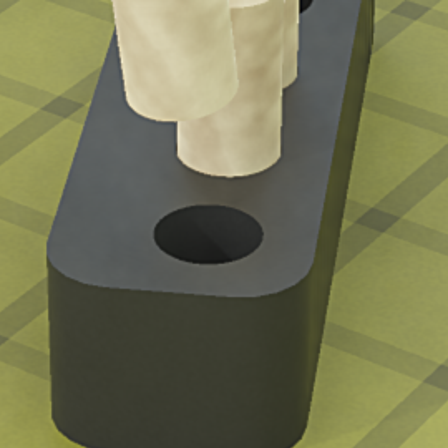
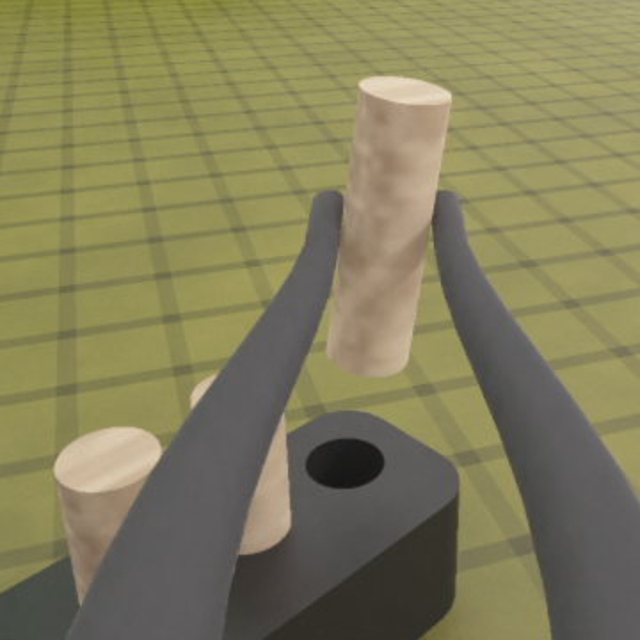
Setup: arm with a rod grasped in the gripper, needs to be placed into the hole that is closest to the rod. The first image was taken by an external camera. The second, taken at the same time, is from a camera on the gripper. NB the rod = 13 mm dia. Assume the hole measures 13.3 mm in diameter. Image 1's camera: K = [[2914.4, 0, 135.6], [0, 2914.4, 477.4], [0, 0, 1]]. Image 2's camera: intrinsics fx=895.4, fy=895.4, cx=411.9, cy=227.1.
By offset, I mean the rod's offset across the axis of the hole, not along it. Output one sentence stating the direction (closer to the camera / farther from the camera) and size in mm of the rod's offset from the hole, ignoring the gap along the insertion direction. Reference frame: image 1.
The rod is 2.3 mm closer to the camera.
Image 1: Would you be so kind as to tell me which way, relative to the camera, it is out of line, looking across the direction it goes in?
Toward the camera
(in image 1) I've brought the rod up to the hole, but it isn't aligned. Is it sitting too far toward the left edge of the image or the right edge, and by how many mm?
The left edge, 3.2 mm
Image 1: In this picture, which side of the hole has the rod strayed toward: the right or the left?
It has strayed toward the left.
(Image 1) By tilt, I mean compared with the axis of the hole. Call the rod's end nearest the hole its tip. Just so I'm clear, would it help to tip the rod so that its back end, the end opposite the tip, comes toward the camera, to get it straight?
No
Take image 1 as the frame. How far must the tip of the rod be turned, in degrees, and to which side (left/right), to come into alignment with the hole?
6.4 degrees, left
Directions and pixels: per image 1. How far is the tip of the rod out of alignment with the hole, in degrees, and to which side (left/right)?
6.4 degrees, right
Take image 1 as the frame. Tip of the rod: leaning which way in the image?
Right
